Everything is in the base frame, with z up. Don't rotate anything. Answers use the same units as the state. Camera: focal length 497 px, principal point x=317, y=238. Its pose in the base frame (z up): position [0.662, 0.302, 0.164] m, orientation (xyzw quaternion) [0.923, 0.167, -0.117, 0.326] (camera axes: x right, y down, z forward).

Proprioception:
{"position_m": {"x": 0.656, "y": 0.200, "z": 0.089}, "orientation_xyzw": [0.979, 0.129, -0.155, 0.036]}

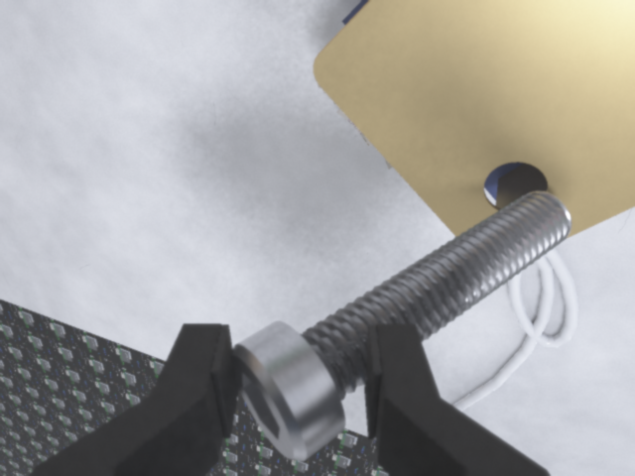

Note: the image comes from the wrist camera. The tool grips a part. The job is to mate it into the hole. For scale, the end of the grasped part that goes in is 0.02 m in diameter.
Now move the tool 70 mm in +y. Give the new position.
{"x": 0.656, "y": 0.270, "z": 0.089}

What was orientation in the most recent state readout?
[0.979, 0.129, -0.155, 0.036]

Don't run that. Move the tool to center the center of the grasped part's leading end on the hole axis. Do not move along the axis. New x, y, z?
{"x": 0.645, "y": 0.201, "z": 0.089}
